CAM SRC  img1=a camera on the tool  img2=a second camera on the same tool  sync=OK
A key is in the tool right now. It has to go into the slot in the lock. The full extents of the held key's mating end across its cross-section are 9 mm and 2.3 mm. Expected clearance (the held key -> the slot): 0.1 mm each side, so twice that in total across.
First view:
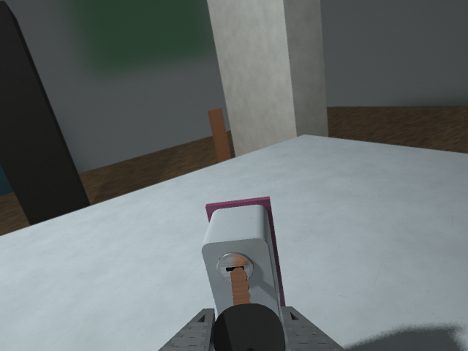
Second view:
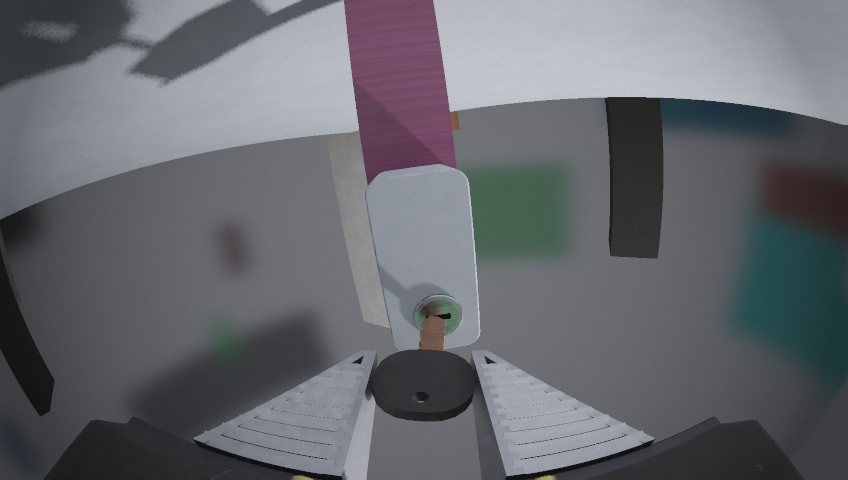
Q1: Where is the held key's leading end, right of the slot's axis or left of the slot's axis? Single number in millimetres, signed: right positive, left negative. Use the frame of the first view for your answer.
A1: 1.9
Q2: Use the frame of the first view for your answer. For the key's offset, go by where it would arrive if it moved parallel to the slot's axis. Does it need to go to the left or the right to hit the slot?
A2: left
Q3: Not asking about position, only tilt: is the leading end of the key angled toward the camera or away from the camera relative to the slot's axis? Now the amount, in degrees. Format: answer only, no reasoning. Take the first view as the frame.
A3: Toward, 1.4°
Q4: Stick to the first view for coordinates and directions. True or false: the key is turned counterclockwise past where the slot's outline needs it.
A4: False
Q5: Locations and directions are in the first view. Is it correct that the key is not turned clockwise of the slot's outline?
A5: No
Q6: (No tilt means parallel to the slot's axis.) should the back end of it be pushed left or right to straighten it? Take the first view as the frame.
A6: left
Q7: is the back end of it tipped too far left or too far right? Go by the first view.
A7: right
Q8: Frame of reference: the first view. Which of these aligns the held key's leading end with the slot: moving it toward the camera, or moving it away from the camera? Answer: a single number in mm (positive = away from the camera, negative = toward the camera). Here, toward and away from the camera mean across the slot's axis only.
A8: 0.5
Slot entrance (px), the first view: (235, 268)
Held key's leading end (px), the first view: (238, 269)
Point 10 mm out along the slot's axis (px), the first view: (233, 282)
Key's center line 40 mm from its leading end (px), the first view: (249, 345)
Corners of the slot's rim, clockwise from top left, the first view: (225, 267), (243, 266), (244, 270), (226, 271)
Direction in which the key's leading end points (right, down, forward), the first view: [-0.08, -0.40, 0.91]
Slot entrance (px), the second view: (438, 317)
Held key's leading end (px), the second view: (433, 318)
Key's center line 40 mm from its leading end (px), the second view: (422, 390)
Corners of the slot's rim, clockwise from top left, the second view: (425, 316), (450, 312), (451, 318), (426, 322)
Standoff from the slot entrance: 0.4 mm
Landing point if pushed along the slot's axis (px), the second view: (433, 318)
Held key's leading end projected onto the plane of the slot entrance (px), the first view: (238, 268)
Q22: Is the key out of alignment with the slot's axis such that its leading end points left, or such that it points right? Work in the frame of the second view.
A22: Right
